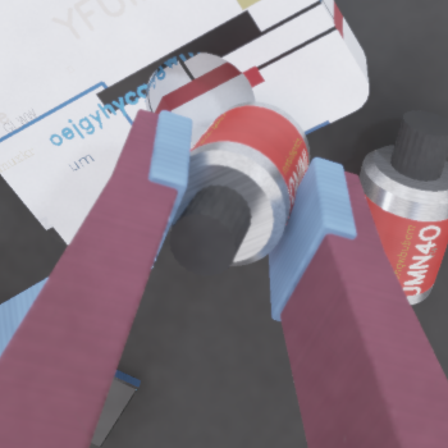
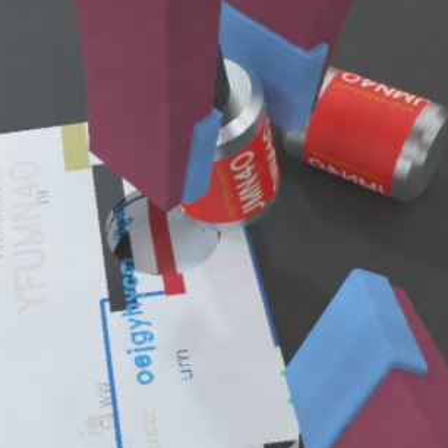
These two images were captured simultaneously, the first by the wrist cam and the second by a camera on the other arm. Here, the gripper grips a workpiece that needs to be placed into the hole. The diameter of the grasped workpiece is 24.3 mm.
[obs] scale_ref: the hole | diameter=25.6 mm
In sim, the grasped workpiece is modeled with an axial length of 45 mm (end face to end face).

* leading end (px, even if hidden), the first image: (259, 149)
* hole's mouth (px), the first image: (200, 104)
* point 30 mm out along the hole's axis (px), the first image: (175, 172)
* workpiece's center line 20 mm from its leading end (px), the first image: (237, 185)
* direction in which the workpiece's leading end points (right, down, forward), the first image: [0.24, -0.29, 0.93]
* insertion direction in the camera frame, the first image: [0.11, -0.42, 0.90]
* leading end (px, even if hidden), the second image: (226, 190)
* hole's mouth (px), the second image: (163, 227)
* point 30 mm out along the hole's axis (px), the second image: (156, 135)
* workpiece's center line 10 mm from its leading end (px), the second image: (219, 163)
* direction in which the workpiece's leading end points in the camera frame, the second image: [0.28, 0.63, 0.73]
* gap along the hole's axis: 1.9 mm
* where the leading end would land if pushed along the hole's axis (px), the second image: (226, 195)
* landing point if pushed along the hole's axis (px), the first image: (259, 144)
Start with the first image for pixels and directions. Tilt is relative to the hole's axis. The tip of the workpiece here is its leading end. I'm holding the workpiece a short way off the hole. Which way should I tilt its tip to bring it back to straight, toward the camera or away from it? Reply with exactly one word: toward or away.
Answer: toward
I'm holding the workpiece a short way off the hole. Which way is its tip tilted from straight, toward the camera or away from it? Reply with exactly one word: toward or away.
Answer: away
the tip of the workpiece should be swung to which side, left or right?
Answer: left
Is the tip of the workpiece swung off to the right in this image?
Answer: Yes.
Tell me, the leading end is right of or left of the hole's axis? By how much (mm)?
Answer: 15.7 mm right
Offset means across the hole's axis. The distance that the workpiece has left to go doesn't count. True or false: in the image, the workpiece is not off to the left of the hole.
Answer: True
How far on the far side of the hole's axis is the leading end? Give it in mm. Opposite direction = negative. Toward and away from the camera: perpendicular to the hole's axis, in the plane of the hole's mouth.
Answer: 6.1
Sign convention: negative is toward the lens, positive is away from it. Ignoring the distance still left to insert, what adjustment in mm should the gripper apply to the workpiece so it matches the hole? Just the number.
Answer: -6.1
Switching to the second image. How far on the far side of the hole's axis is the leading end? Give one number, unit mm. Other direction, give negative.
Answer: 8.8
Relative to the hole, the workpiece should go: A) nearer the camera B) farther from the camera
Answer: A
